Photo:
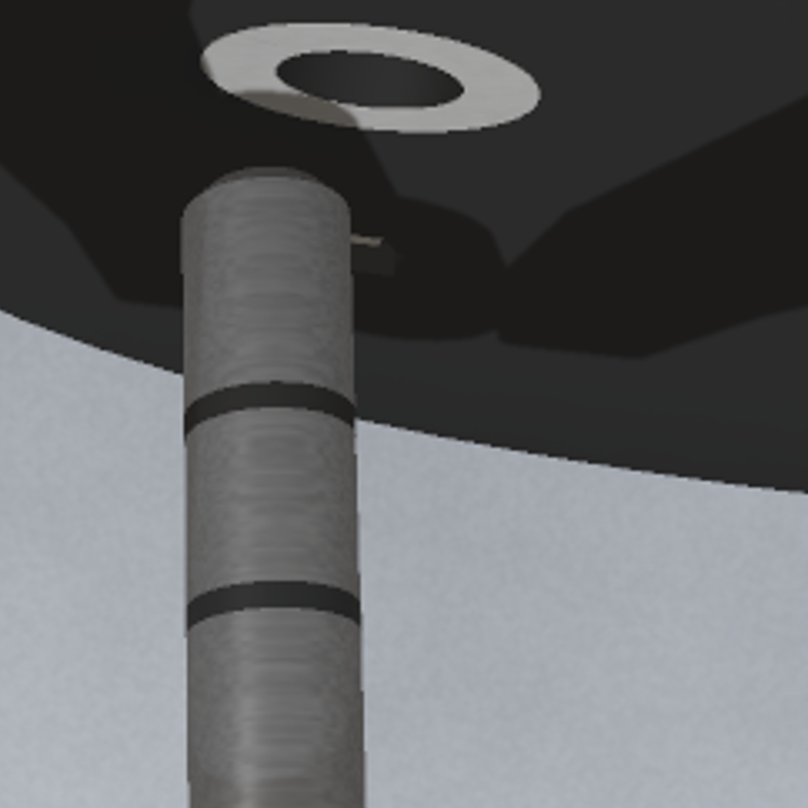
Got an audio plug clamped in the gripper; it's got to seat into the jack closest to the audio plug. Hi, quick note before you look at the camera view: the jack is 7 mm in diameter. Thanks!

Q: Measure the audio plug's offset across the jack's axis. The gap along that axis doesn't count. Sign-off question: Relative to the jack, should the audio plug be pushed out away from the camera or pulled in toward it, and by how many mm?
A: In toward the camera, 2.2 mm
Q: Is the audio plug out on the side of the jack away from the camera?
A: Yes
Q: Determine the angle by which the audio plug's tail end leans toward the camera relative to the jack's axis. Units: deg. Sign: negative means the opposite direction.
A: 15
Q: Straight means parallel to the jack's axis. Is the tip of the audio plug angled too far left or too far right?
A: Too far left
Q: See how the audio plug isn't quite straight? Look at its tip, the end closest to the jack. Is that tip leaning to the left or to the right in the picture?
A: Left
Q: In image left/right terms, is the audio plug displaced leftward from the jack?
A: Yes
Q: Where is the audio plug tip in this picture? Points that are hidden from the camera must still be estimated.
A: [265, 195]
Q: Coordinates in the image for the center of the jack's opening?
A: [369, 80]
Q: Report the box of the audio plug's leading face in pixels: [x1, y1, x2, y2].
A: [207, 166, 323, 222]
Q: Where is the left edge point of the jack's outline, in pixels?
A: [275, 69]
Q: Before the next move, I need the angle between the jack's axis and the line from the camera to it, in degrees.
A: 74°
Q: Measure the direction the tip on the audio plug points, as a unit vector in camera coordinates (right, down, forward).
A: [0.00, -0.97, 0.23]
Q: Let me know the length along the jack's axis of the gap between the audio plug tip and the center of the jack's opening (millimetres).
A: 4.1 mm
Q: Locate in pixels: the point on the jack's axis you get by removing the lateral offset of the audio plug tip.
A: [353, 191]
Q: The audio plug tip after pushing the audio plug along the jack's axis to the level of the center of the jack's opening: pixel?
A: [280, 87]
